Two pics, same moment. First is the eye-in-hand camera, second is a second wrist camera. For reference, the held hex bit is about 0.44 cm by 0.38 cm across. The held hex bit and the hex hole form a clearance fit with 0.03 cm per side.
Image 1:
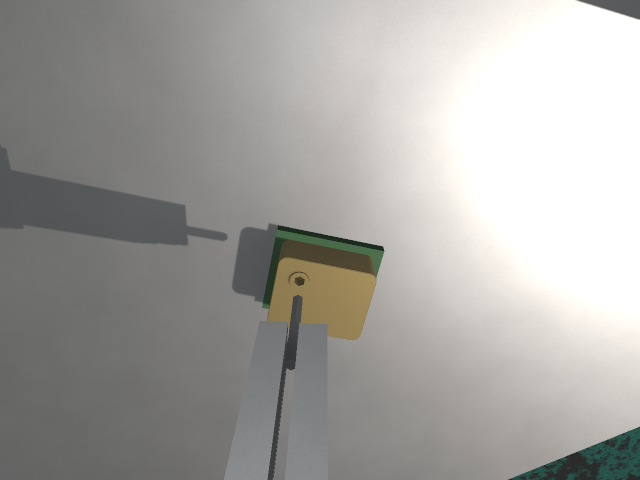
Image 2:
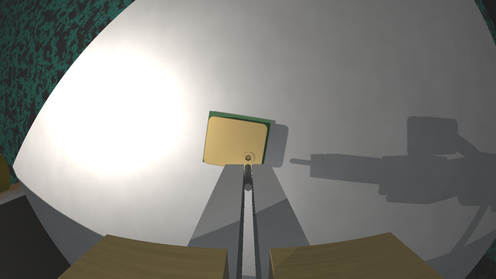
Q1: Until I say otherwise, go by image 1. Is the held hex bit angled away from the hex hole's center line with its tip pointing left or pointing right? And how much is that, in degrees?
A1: 0°
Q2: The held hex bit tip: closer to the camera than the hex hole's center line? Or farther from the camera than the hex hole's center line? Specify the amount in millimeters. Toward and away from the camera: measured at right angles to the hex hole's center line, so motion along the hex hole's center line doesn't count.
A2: Closer, 3 mm
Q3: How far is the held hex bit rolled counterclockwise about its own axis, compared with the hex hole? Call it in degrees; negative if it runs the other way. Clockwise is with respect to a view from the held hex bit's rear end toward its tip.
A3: +9
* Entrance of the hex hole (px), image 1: x=299, y=281
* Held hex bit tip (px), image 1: x=297, y=299
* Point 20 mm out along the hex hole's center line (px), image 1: x=296, y=305
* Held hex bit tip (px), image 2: x=247, y=167
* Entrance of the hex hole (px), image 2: x=248, y=157
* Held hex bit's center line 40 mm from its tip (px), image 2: x=248, y=185
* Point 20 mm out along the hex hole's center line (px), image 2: x=248, y=163
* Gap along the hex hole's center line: 19 mm
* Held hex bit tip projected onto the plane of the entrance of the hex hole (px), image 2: x=247, y=161
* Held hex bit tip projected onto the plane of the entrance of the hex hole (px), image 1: x=300, y=276
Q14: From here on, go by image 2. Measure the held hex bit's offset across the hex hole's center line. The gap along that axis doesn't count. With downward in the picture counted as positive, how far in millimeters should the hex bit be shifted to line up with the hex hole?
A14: -3 mm
